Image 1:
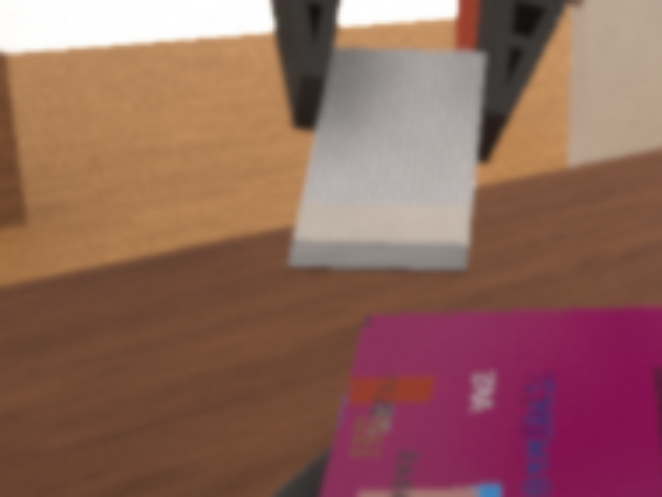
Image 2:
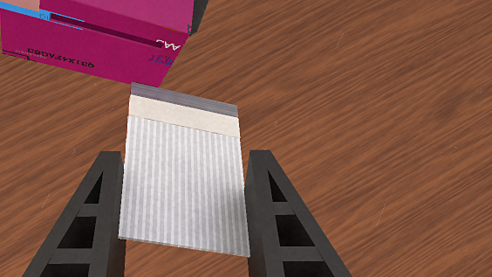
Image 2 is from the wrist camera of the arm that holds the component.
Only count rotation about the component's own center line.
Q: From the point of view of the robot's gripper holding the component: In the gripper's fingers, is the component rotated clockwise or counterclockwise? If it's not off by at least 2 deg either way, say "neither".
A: clockwise
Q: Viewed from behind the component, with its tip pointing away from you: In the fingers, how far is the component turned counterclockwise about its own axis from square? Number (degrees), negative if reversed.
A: -16
